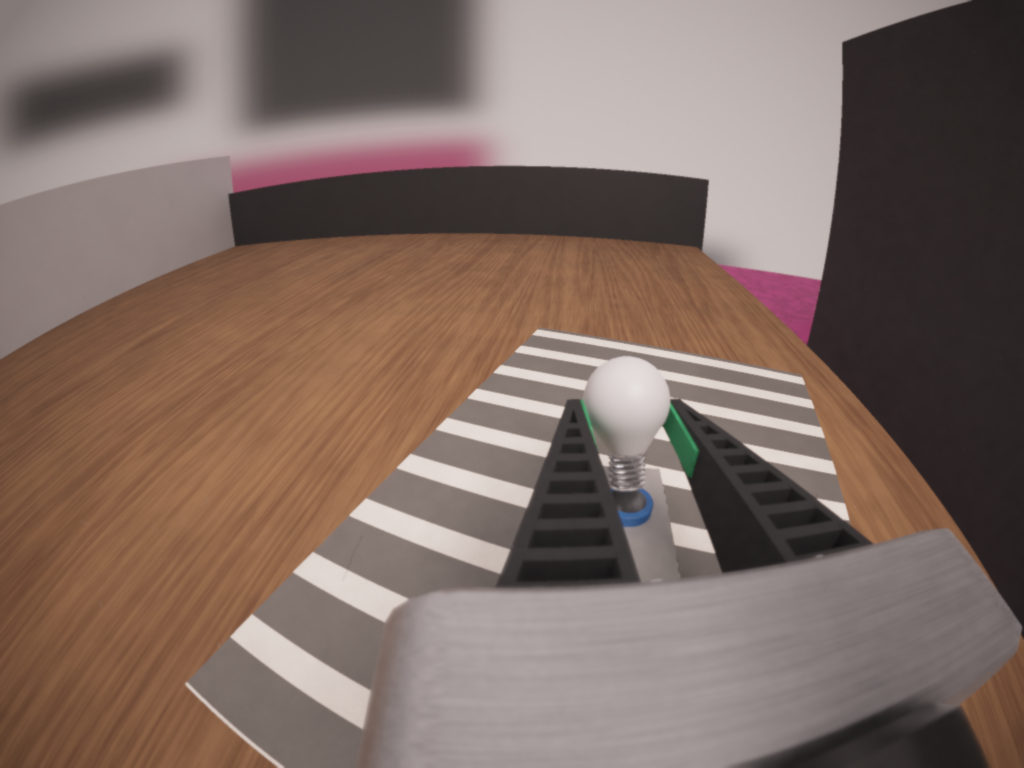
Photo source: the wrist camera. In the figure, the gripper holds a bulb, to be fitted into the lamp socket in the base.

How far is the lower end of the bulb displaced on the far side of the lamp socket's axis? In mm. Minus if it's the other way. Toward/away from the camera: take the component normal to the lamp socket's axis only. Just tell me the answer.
-3.1
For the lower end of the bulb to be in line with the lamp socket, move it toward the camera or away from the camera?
Away
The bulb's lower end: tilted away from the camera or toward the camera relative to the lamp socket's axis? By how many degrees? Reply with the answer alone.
Toward, 17°
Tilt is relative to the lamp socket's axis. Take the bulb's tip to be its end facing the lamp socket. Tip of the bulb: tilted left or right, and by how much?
Right by 10°
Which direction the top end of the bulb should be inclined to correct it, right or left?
It should be inclined to the right.
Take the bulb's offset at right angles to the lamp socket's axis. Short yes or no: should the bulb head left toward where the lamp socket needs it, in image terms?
No
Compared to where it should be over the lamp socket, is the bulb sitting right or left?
left
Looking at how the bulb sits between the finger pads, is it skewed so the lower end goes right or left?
Right
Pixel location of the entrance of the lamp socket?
(627, 499)
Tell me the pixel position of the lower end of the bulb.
(626, 485)
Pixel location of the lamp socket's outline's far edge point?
(630, 487)
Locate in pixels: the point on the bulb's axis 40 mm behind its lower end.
(625, 378)
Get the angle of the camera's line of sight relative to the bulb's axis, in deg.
68°
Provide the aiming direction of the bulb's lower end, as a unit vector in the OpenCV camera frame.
[0.07, 0.99, 0.16]
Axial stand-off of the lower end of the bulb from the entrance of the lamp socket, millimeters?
9.8 mm
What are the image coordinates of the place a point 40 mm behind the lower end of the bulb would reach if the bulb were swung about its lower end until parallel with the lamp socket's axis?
(643, 390)
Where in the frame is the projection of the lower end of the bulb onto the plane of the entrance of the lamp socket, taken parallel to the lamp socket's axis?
(622, 504)
